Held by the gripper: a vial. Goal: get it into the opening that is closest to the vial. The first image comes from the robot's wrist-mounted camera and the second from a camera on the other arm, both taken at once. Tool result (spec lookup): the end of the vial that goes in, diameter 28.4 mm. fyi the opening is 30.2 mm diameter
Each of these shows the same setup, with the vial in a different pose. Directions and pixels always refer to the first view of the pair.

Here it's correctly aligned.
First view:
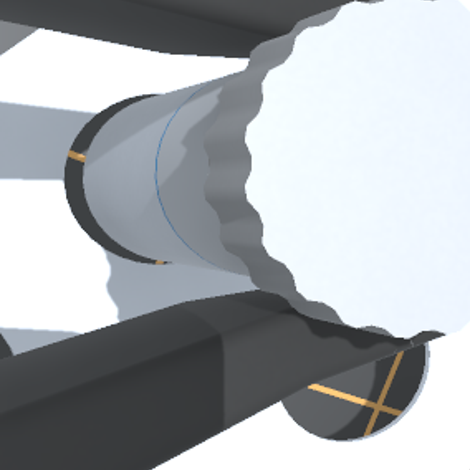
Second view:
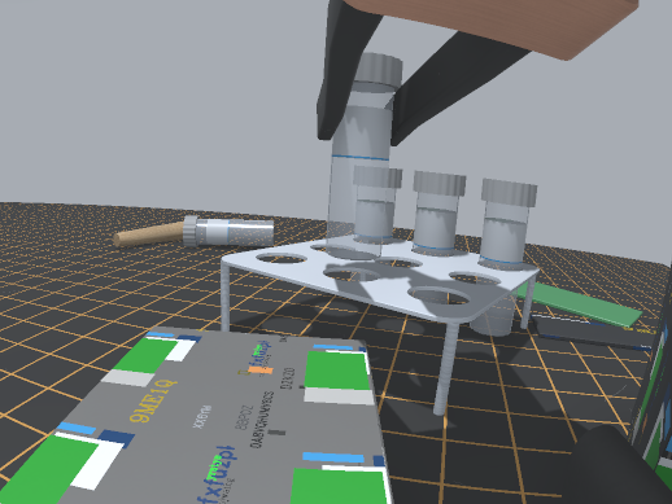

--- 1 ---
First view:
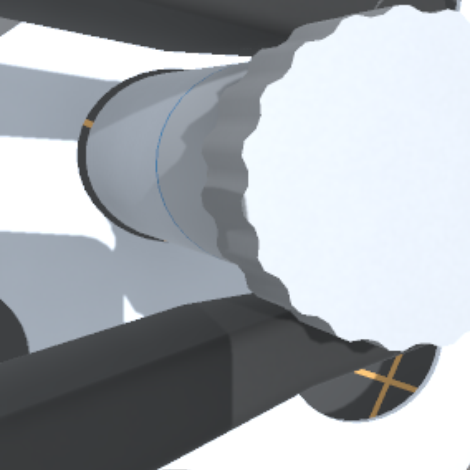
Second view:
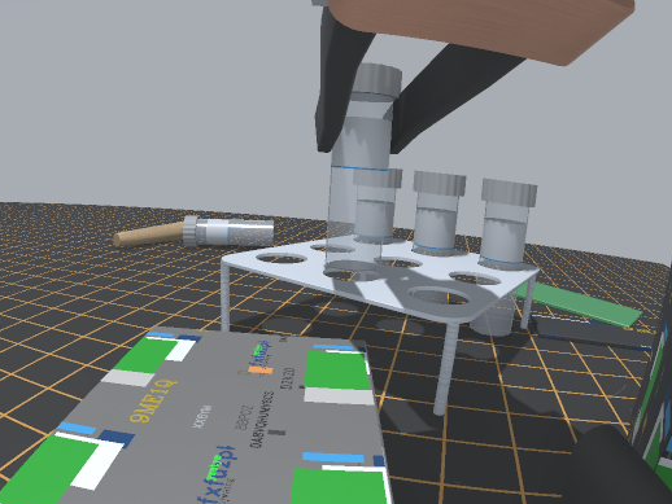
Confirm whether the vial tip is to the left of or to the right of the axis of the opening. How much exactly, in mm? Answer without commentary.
left, 0.6 mm
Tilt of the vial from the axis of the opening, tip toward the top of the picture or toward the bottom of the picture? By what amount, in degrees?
0°
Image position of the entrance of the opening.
[178, 155]
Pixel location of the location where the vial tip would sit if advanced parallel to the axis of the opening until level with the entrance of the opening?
[175, 155]

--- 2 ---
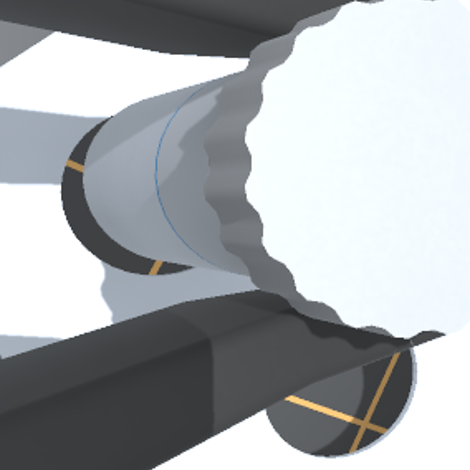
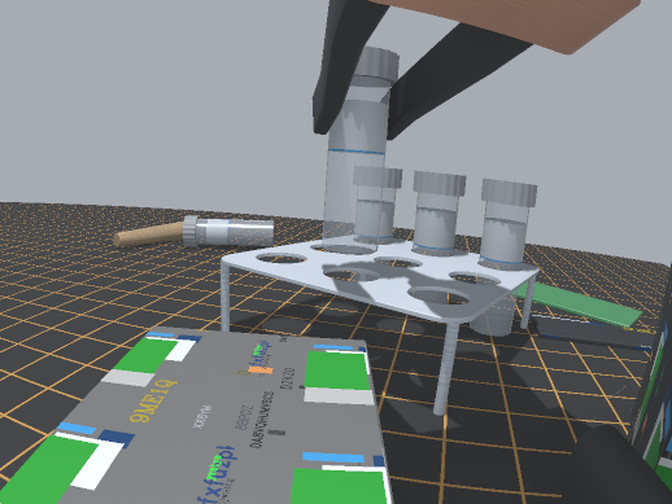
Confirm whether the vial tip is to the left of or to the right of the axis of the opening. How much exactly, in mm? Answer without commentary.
0.0 mm
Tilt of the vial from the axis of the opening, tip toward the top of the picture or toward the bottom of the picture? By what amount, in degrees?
0°
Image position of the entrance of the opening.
[160, 190]
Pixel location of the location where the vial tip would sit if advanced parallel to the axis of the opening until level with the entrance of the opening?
[160, 179]

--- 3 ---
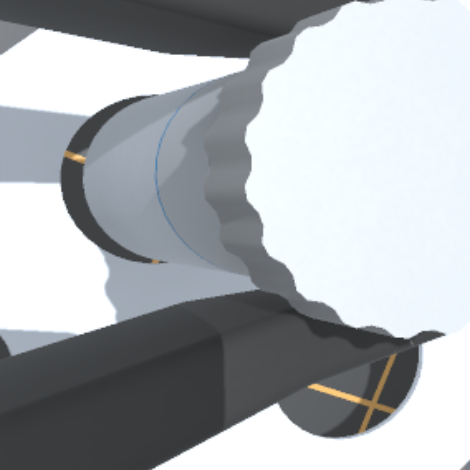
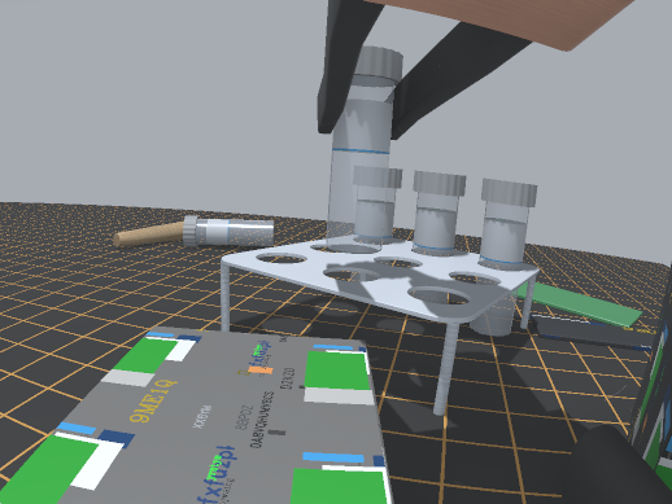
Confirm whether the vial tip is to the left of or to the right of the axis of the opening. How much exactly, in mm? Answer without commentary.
0.0 mm
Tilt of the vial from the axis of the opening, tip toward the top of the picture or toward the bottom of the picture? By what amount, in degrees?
0°
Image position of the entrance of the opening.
[160, 179]
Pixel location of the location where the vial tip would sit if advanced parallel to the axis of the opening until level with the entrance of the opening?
[160, 179]

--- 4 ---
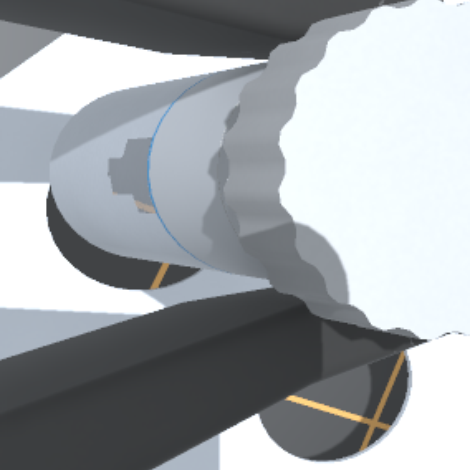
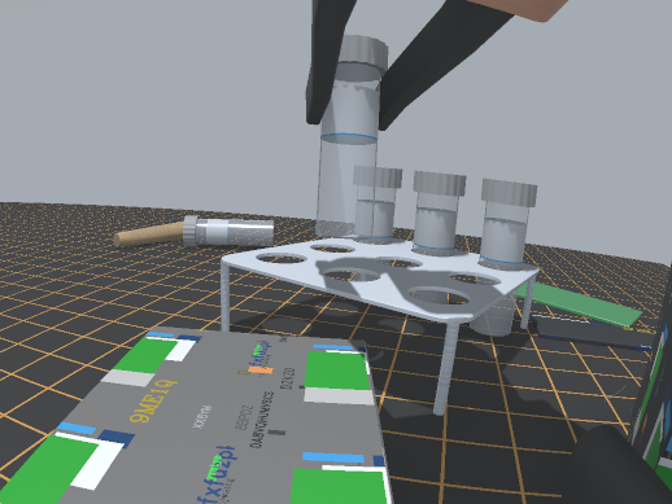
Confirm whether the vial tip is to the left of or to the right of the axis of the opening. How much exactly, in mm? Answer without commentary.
left, 2.7 mm
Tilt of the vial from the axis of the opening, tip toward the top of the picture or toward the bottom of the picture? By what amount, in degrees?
0°
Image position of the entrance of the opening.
[145, 207]
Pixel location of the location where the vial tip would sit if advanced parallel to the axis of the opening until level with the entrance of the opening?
[129, 174]
